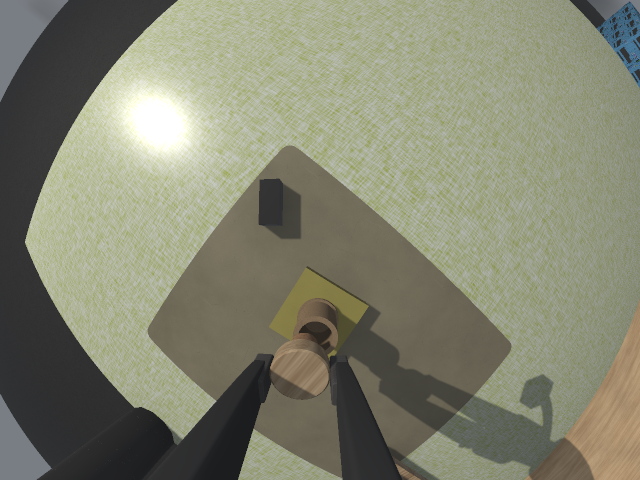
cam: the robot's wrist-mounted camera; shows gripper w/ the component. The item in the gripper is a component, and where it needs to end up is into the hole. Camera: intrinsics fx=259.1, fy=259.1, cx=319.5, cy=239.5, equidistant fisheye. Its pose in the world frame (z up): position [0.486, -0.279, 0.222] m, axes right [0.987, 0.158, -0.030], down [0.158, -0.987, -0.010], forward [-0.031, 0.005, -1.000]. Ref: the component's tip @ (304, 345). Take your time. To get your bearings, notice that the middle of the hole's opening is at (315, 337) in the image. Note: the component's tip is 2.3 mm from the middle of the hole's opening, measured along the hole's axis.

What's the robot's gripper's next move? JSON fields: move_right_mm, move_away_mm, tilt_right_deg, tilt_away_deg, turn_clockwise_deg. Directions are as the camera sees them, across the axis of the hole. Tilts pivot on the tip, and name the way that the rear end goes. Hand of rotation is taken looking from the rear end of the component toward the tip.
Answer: {"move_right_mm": 6.2, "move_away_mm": -5.8, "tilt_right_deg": -2, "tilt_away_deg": 0, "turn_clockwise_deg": 0}

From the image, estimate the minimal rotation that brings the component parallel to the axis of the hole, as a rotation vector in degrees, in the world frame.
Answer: [0, -2, 0]

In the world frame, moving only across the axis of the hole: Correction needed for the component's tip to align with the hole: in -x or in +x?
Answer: +x

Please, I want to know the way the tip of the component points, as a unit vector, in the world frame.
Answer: [-0.03, 0.01, -1.00]

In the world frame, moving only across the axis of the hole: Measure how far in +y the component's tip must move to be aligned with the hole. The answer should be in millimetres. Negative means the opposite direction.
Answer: +5.7

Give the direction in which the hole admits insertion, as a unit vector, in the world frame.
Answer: [0.00, 0.00, -1.00]
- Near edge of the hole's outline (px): (318, 321)
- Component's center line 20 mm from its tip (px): (302, 358)
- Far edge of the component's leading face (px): (302, 356)
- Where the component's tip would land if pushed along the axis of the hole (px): (304, 343)
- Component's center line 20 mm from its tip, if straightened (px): (301, 357)
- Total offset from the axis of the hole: 8.5 mm
